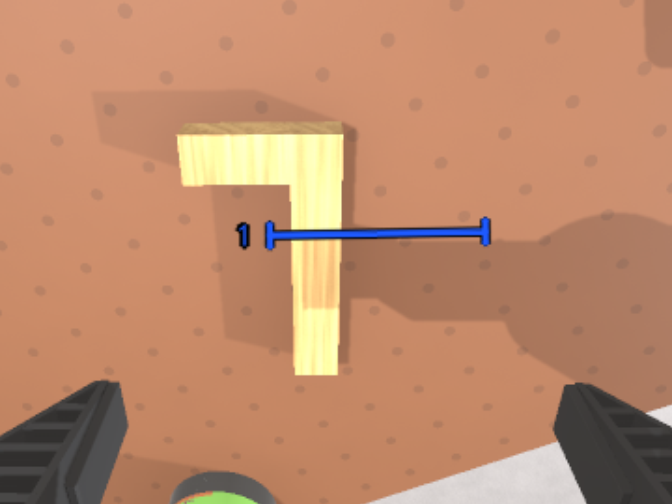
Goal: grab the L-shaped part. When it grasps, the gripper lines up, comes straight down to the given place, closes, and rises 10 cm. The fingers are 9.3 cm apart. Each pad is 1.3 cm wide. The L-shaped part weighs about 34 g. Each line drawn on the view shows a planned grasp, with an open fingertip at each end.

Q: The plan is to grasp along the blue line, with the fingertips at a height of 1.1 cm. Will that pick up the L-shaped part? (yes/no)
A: yes
